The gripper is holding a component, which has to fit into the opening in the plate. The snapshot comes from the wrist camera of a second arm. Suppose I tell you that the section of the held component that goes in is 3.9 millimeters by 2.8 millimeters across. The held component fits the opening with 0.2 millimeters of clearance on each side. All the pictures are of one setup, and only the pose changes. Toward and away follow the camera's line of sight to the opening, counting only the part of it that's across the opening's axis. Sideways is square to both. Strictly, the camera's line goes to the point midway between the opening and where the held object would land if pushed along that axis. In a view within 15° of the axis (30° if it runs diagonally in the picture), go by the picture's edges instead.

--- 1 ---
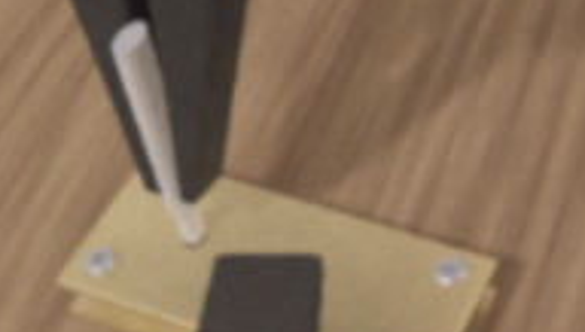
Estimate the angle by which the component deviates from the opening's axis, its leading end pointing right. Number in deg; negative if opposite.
0.0
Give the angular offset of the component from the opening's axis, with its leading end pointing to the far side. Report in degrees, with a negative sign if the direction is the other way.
0.0
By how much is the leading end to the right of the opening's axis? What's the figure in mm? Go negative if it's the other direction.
0.0
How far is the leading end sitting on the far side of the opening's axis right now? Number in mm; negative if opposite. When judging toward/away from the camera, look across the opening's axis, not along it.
0.0
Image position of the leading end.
(194,235)
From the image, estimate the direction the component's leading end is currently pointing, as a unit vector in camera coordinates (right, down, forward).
[0.05, 0.54, 0.84]

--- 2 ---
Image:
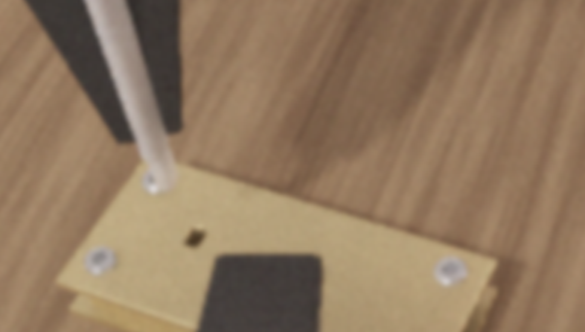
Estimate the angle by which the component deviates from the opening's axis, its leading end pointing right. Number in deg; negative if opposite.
0.1
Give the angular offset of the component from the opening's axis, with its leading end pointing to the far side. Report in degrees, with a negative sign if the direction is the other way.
-0.1
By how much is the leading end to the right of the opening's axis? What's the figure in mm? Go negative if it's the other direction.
-1.3
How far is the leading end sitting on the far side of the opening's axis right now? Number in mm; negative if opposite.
-1.5
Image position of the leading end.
(167,181)
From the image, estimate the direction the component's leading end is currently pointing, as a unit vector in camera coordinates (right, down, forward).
[0.05, 0.54, 0.84]

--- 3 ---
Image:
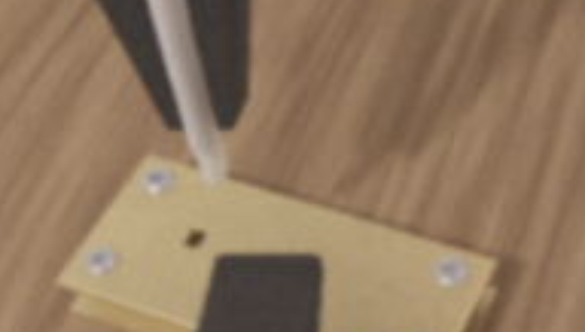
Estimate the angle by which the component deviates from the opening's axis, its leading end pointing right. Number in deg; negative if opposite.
-0.8
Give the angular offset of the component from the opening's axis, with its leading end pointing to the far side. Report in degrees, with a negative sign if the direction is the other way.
-0.9
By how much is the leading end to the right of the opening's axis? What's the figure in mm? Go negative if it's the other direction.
6.0
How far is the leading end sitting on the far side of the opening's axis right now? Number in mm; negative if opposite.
-4.7
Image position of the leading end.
(216,174)
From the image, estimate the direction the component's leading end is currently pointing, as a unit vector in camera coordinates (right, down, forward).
[0.04, 0.56, 0.83]

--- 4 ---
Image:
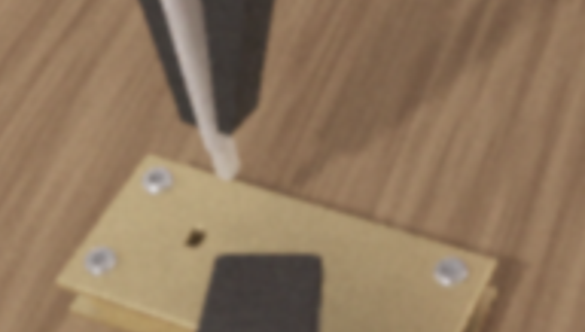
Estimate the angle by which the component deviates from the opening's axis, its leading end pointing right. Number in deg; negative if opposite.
0.0
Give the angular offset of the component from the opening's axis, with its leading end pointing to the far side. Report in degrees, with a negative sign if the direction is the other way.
0.0
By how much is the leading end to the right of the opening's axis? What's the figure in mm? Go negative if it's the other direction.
8.3
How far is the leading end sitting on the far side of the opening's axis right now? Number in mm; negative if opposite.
5.9
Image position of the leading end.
(228,170)
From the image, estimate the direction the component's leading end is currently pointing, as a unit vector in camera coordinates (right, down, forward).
[0.05, 0.54, 0.84]

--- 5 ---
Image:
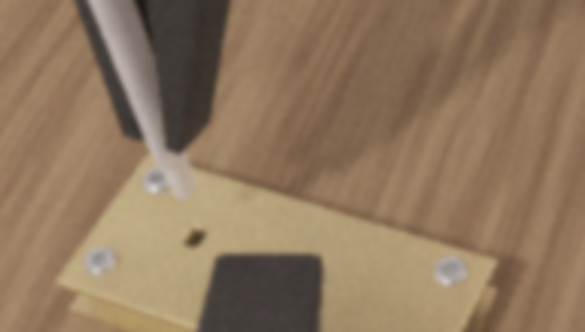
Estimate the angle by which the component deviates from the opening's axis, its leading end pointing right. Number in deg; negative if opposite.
2.4
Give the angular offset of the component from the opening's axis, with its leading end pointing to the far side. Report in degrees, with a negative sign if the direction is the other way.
-2.2
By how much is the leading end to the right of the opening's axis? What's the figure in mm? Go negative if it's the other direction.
0.9
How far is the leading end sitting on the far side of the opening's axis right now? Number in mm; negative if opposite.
-0.7
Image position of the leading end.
(185,189)
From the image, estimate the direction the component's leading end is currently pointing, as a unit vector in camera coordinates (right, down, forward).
[0.10, 0.56, 0.82]

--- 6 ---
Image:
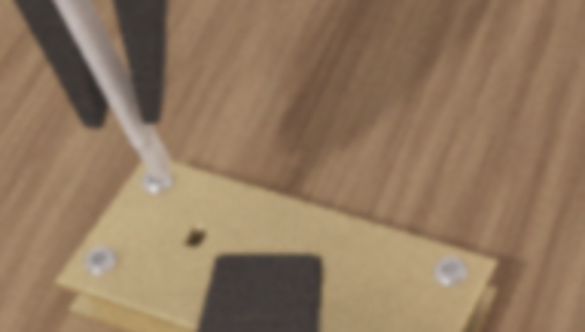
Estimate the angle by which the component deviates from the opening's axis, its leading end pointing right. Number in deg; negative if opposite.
7.0
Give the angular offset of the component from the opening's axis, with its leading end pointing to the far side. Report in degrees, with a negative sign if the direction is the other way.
-6.9
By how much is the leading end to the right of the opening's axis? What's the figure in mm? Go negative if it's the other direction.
-1.6
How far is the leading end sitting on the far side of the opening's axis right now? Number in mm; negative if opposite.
-1.0
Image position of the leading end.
(162,170)
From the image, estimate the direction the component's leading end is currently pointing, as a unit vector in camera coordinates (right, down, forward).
[0.21, 0.59, 0.78]

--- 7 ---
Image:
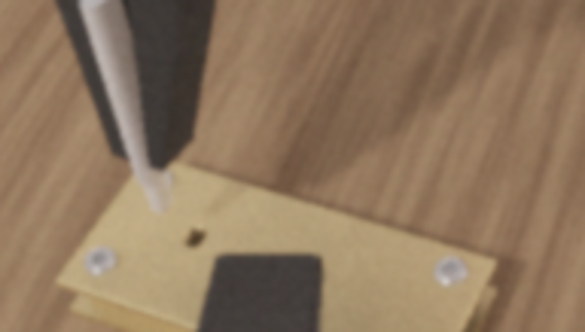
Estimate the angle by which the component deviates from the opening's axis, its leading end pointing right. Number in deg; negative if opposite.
-1.7
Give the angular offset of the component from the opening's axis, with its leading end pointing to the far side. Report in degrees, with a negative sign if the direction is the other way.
1.5
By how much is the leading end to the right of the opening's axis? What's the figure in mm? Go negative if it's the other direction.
-3.2
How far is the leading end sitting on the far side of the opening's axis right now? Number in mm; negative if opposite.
-0.6
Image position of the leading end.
(162,203)
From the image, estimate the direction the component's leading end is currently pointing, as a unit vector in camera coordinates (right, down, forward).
[0.01, 0.53, 0.85]

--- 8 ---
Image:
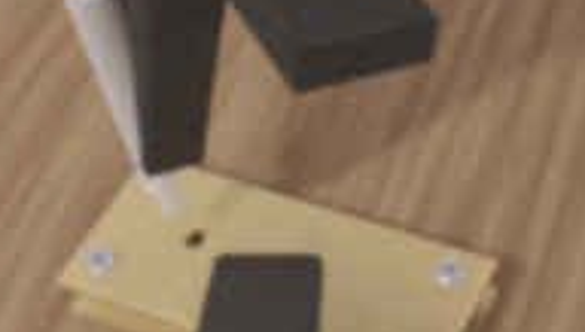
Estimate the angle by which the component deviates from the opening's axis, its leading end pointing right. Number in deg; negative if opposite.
2.1
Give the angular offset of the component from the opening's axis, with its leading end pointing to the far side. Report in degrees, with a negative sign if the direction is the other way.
-2.1
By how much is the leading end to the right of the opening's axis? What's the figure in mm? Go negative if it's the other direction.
-1.5
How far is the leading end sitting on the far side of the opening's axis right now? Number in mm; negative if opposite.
-0.5
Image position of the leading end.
(175,206)
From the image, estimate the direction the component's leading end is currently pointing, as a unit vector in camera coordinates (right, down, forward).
[0.10, 0.56, 0.82]
